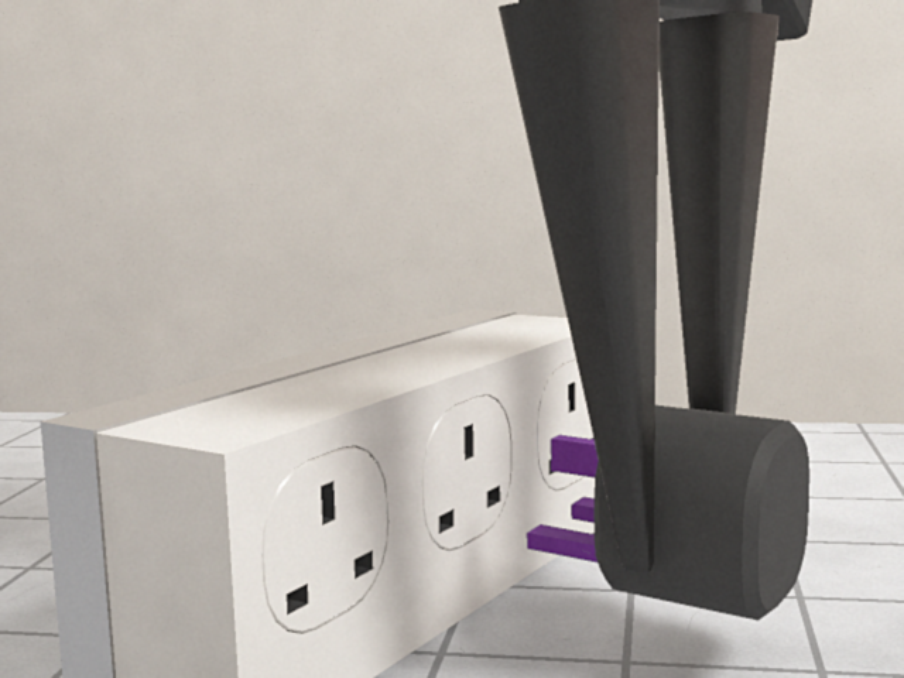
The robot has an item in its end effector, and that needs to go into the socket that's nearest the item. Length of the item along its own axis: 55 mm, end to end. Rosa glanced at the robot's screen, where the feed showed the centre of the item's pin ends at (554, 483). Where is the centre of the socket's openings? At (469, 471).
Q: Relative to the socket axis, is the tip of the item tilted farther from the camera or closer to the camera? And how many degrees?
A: 0°
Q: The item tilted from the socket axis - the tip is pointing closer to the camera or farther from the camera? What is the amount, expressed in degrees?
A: 0°
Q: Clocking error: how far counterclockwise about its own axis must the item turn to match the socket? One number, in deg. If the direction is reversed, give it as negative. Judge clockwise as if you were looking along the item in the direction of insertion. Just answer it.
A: -1
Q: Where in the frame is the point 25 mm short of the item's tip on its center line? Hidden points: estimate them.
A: (652, 499)
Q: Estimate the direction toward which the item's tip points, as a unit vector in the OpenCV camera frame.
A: [-0.84, -0.08, 0.54]
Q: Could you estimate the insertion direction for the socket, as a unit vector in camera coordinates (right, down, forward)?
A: [-0.84, -0.06, 0.54]
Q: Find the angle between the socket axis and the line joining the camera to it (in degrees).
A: 59
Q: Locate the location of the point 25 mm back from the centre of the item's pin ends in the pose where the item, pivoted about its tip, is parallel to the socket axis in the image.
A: (652, 498)
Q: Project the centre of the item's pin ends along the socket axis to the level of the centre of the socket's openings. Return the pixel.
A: (471, 470)
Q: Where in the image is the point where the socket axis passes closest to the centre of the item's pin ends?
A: (552, 484)
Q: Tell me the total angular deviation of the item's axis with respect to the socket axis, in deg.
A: 1
